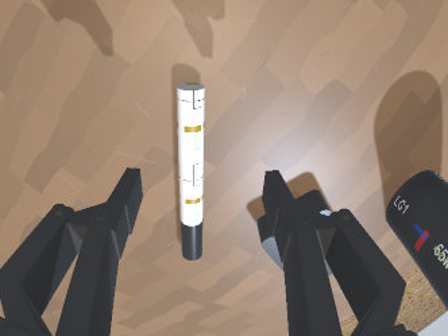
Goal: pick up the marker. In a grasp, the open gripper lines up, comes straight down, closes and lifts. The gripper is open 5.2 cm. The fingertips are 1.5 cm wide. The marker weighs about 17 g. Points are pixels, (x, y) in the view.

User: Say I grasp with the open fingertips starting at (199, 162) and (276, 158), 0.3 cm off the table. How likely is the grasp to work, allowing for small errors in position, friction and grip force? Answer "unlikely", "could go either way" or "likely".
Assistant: unlikely
